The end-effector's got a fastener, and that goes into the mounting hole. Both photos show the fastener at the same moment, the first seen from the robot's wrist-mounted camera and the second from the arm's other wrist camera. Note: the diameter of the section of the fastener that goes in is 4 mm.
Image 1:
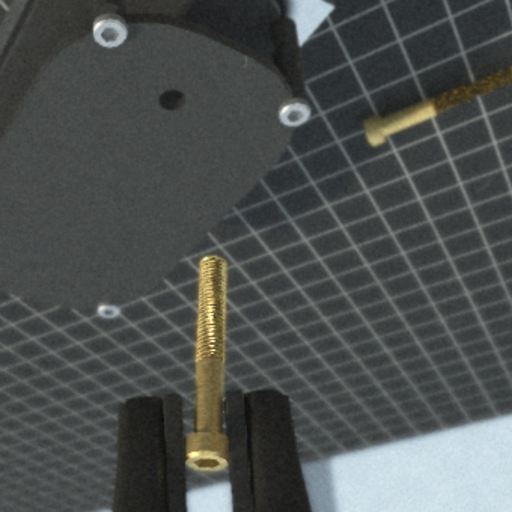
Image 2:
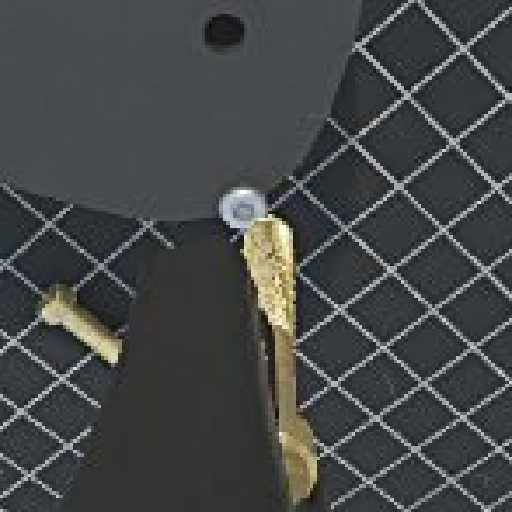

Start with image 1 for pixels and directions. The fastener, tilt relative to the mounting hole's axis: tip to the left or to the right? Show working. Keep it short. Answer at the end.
Tip at x=213, y=263
30 mm back along its center line: x=207, y=453
If it were straight, that would be at x=227, y=453
The difference has a component of 20.6 px to the left
At about 7.72 px/mm, that's 20.6 / 7.72 = 2.7 mm
Its tail end leans asin(2.7 / 30) = 5° that way, so its tip points to the right
Answer: right

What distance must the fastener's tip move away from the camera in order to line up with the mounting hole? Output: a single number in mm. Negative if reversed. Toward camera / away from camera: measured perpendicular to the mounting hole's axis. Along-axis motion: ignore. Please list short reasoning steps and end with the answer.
Image 1: tip at x=213, y=263, mounting hole at x=172, y=100
Image 2: tip at x=268, y=237, mounting hole at x=224, y=34
Let g be the gap along the axis, d the offset away from image 1's camera, and s the offset to the right in image 1
s ≈ 4.7 mm
In image 1 it looks 22.8 mm out along the axis: 0.7 g + 0.72 d - 0.02 s = 22.8
In image 2 it looks 4.1 mm across the axis (right is positive): -0.94 d + 0.34 s = 4.1
Solving: g = 35.4 mm, d = -2.7 mm
Answer: 2.7

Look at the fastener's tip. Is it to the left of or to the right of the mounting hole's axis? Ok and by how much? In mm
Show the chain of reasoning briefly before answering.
Tip at x=213, y=263, mounting hole at x=172, y=100
Gap along the axis ≈ 35.5 mm
Pushed straight in, it lands at x=199, y=85
Its miss has a component of 28.4 px to the right
Scale that way ≈ 6.05 px/mm
Offset = 28.4 / 6.05 = 4.7 mm
Answer: right, 4.7 mm

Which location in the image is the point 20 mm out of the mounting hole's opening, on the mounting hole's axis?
x=177, y=194

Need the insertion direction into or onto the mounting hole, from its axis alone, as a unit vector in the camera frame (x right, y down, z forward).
[-0.03, -0.89, 0.45]

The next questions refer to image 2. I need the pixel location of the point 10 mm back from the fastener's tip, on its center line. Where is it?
x=267, y=297

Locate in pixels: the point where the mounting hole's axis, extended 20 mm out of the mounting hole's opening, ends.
x=221, y=114

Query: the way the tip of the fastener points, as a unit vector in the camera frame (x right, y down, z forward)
[0.03, -0.39, 0.92]

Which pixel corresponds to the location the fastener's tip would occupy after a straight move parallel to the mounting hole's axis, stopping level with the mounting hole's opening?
x=261, y=66
